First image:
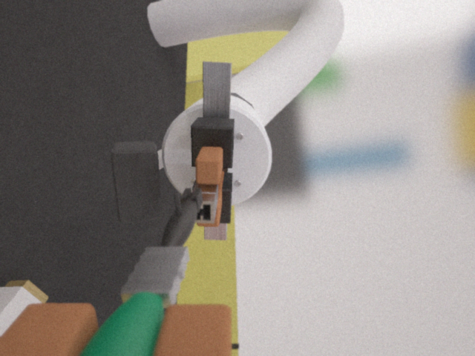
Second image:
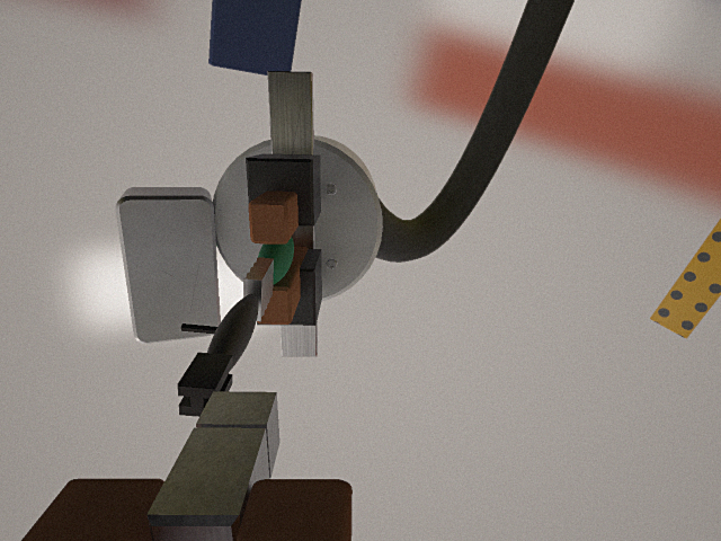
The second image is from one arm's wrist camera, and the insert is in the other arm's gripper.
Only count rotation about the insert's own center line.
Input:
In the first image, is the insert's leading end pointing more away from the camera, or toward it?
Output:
Away
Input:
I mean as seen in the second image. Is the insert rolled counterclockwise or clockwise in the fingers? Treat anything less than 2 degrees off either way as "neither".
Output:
Clockwise
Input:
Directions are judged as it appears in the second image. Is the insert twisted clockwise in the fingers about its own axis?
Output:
Yes
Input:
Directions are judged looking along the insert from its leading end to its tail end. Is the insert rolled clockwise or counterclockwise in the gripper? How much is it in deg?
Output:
Clockwise, 5 degrees
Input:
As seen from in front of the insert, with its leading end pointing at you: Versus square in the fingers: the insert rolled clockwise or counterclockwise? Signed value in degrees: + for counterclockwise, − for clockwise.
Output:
-5
